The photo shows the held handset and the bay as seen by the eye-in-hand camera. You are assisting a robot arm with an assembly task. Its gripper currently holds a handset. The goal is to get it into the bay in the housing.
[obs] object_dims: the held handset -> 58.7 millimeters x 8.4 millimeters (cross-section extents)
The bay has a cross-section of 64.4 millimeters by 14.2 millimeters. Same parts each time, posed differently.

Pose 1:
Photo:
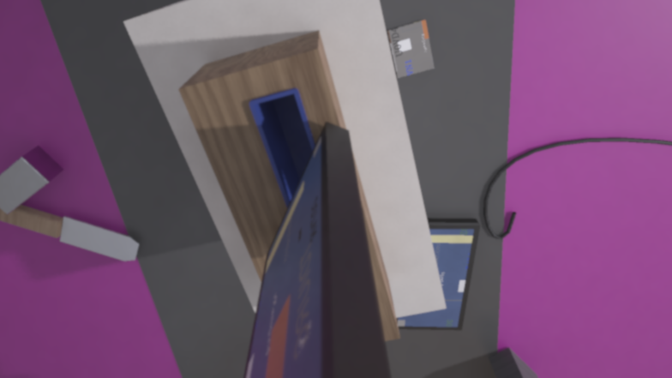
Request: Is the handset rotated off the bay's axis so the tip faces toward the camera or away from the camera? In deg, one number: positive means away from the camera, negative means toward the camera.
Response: 2
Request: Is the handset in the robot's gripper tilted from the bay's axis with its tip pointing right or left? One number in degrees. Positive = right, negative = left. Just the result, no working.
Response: 0
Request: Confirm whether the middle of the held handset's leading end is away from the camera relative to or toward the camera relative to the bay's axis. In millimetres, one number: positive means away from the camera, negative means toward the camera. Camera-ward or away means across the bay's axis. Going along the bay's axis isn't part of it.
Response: 4.8
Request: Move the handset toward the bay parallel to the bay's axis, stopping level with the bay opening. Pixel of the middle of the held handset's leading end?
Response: [305, 193]

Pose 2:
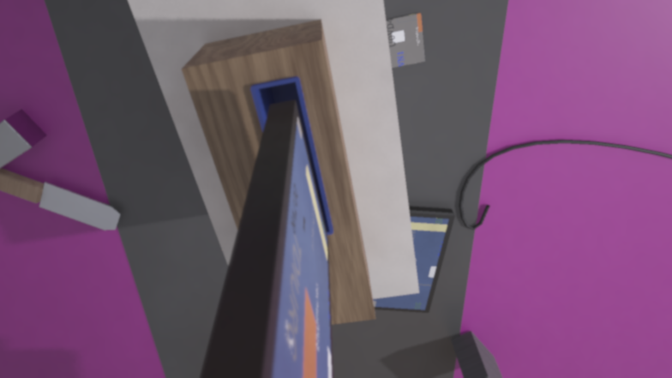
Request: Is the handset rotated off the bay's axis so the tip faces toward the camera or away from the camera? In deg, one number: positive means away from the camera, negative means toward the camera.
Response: 0
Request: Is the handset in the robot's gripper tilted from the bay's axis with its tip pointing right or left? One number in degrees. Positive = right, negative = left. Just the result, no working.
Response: 0
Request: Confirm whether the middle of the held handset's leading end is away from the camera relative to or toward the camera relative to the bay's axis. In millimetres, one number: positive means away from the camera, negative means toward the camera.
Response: -0.7
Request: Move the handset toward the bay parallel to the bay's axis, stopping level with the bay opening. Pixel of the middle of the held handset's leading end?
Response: [302, 165]

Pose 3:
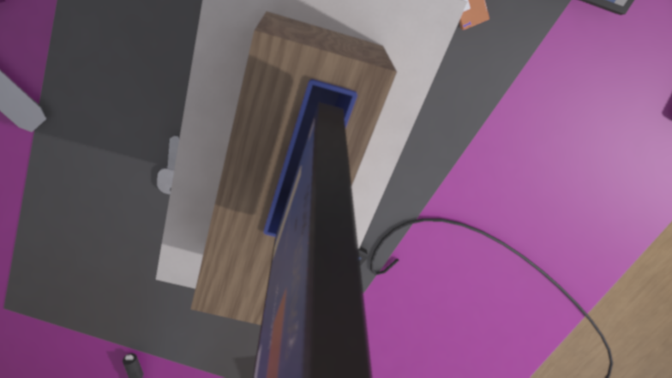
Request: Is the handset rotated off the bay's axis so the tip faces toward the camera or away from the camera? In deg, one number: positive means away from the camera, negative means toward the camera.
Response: 0
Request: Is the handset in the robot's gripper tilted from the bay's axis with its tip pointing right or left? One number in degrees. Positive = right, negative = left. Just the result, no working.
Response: 1
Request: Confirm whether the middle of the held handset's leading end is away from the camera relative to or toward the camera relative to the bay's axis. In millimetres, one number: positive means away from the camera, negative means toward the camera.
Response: -0.3
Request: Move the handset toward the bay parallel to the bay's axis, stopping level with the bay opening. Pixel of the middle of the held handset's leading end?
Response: [306, 169]

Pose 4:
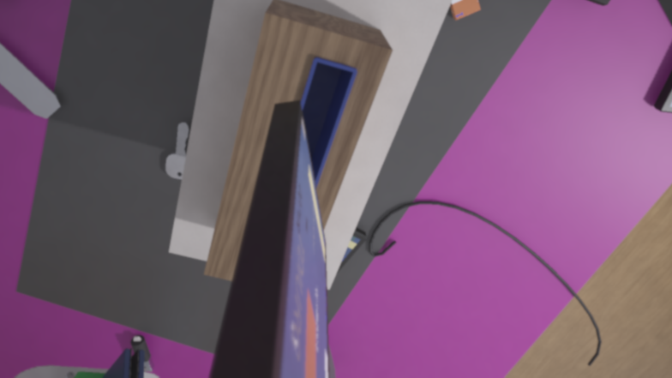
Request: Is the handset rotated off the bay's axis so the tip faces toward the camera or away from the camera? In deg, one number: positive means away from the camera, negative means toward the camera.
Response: 0
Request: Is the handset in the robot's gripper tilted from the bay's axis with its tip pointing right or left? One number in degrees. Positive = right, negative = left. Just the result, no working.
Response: 0
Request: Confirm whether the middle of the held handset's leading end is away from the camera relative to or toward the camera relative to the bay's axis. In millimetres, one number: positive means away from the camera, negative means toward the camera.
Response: 1.4
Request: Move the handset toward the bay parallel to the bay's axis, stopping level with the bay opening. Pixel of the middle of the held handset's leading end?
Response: [304, 143]

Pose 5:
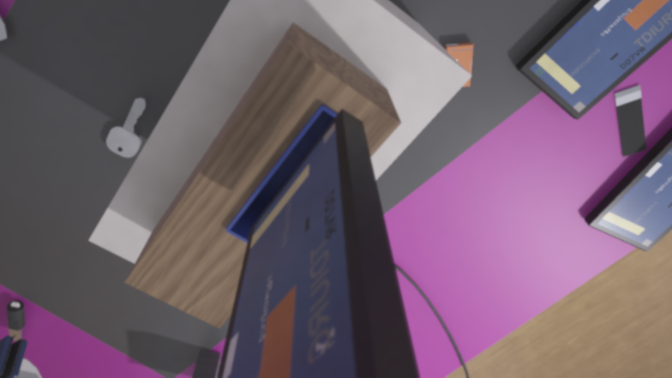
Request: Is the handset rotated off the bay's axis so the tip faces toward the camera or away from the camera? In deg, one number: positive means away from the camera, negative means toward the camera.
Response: 0
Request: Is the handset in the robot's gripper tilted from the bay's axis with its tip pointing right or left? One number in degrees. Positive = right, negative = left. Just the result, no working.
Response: 0
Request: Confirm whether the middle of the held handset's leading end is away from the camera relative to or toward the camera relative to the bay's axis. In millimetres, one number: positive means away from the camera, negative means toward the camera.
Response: -8.6
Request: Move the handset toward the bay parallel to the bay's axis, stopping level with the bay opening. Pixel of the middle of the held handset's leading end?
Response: [303, 165]

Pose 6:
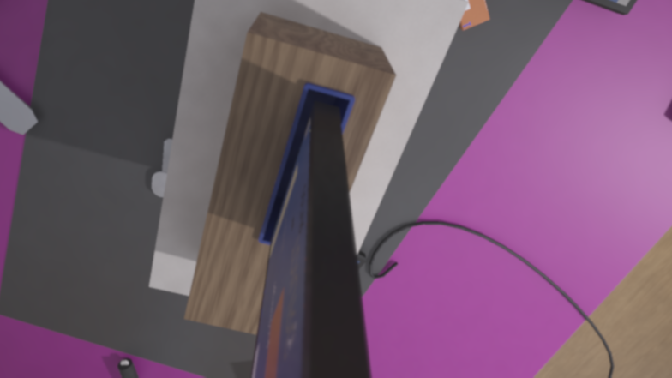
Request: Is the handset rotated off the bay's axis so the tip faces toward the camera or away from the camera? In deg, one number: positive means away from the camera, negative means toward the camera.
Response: 0
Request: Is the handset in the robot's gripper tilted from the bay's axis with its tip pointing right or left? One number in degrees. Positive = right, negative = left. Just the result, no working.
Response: 0
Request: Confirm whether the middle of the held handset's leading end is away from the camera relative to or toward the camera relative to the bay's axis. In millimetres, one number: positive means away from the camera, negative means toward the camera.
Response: 0.0
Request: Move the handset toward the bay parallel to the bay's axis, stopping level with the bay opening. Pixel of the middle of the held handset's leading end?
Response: [302, 176]

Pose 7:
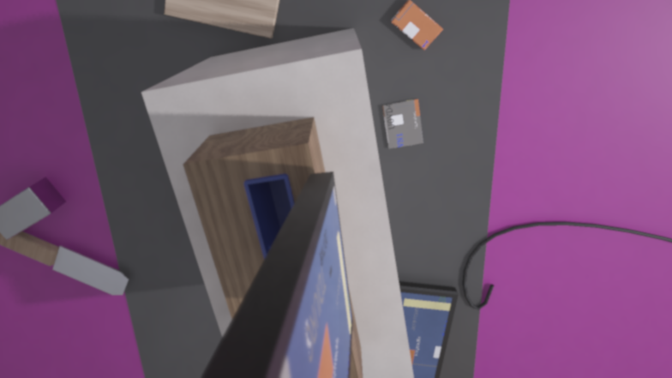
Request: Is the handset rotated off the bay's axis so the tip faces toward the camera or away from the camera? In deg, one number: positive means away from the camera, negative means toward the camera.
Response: 9
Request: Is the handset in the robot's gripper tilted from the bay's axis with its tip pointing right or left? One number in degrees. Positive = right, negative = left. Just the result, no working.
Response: 5
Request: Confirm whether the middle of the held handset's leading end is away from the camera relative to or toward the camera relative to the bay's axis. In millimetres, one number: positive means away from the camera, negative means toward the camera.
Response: -10.2
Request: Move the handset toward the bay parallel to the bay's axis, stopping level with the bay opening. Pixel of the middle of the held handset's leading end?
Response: [332, 238]

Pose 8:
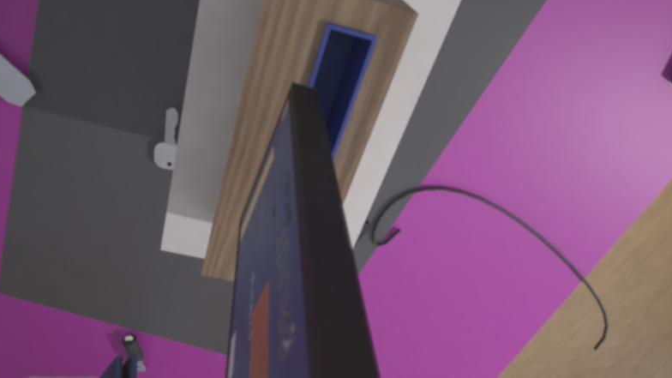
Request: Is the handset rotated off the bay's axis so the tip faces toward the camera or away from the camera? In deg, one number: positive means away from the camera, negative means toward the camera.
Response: -3
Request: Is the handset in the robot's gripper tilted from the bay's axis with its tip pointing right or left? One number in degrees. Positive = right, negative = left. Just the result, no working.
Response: -3
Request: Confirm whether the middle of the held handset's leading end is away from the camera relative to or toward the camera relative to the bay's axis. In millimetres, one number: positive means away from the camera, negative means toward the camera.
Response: 9.5
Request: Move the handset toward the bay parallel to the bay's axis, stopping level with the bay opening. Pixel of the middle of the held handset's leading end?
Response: [276, 145]
